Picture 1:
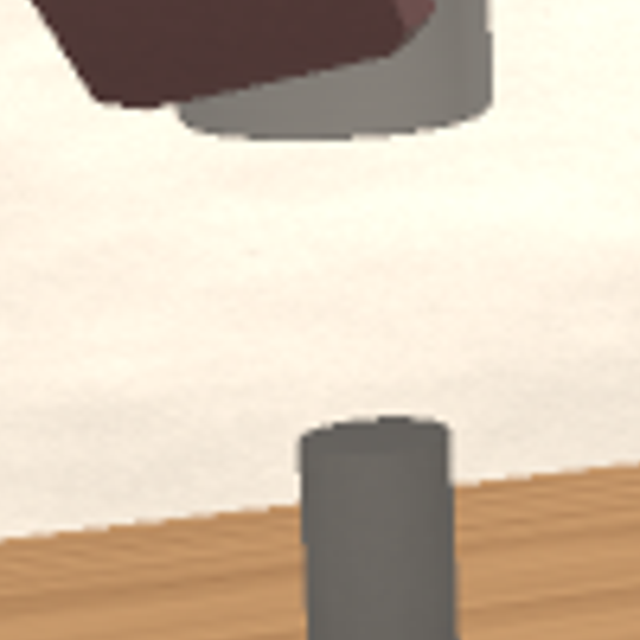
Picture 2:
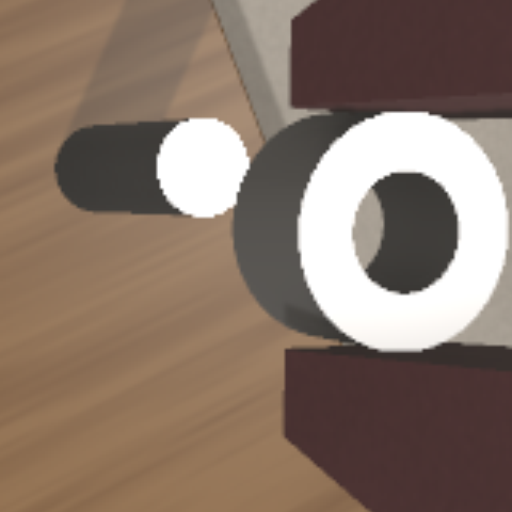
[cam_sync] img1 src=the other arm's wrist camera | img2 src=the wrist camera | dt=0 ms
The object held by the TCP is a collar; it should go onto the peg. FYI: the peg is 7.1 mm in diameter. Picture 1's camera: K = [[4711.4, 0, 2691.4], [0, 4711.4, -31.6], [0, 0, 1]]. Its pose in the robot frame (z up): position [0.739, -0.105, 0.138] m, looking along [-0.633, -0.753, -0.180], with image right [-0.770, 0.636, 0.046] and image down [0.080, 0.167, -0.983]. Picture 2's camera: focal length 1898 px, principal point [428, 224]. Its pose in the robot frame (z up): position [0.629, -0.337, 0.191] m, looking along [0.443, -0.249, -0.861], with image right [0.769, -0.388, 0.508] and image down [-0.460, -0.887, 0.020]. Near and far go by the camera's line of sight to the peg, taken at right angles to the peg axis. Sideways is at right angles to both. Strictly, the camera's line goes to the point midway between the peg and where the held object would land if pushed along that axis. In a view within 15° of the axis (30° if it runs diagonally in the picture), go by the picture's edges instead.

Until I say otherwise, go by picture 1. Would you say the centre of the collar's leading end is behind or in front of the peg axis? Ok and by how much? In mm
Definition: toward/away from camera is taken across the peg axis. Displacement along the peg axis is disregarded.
4 mm behind
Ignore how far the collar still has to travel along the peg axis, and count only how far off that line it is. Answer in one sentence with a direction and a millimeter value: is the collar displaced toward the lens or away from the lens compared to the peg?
It is displaced 4 mm away from the lens.
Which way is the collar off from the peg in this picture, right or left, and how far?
Left, 1 mm
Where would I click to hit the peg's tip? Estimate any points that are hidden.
[374, 436]
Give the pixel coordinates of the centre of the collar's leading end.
[337, 113]
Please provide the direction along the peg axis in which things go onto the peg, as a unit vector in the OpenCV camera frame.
[-0.05, 0.98, 0.18]
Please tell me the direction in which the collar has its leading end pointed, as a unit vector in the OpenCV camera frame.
[-0.04, 0.99, 0.16]
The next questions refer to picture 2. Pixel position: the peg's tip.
[203, 167]
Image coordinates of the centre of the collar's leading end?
[333, 225]
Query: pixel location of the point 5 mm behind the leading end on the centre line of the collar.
[370, 228]
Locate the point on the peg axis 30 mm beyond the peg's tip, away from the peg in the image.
[411, 164]
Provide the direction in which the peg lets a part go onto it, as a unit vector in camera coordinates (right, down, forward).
[-0.51, -0.02, 0.86]
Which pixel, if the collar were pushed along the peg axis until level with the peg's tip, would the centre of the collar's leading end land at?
[229, 220]
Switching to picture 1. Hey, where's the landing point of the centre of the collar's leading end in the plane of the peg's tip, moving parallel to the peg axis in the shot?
[350, 415]
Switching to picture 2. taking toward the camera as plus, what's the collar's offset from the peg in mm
-2 mm
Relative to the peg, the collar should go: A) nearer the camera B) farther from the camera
A
